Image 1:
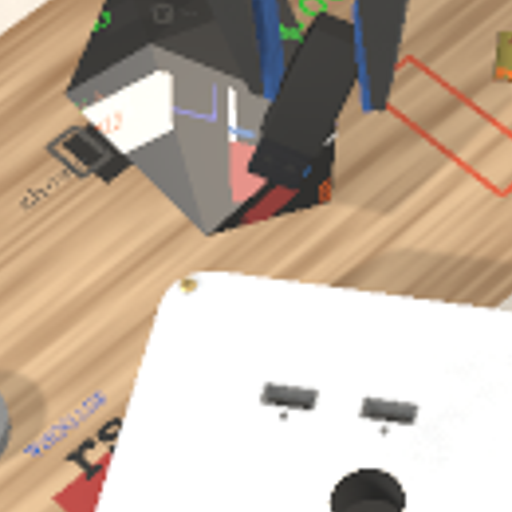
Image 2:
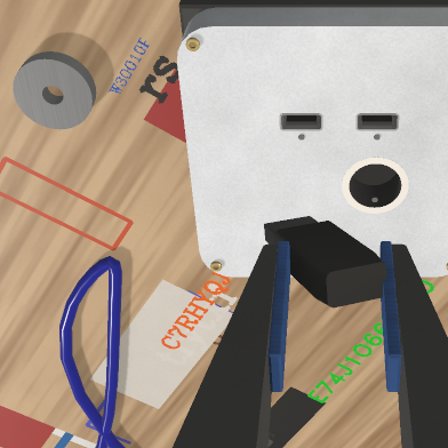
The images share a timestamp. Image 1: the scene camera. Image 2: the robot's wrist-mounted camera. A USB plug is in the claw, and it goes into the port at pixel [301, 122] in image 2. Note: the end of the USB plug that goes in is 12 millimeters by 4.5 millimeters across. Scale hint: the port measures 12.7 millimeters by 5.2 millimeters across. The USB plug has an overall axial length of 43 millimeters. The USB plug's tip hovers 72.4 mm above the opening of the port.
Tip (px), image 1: (271, 176)
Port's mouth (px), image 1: (289, 396)
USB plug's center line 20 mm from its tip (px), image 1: (304, 110)
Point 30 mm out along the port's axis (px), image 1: (279, 325)
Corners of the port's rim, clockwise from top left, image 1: (265, 384), (317, 391), (312, 410), (260, 402)
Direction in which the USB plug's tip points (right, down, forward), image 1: [-0.39, 0.81, 0.44]
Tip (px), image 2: (287, 228)
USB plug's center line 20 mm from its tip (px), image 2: (316, 251)
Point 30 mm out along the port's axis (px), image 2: (297, 172)
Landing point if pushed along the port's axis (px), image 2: (298, 91)
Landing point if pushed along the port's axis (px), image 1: (296, 358)
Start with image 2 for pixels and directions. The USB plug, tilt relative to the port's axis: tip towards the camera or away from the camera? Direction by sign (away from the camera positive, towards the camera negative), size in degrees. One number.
21.4
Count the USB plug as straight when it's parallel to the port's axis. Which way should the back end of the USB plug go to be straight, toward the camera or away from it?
Away from the camera, by 21.4°.
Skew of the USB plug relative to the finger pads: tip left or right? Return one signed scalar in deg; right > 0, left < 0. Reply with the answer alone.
-21.6
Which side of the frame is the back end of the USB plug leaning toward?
Right
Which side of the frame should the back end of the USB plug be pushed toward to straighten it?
Left
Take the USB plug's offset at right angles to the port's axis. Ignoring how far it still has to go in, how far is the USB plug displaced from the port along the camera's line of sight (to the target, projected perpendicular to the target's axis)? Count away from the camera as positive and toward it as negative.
-10.6 mm
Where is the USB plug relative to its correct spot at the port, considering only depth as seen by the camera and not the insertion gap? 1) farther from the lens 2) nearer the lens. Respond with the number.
2
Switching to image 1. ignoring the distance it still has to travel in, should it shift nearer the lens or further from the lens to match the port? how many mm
nearer the lens, 10.3 mm
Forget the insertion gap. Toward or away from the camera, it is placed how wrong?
Too far away from the camera
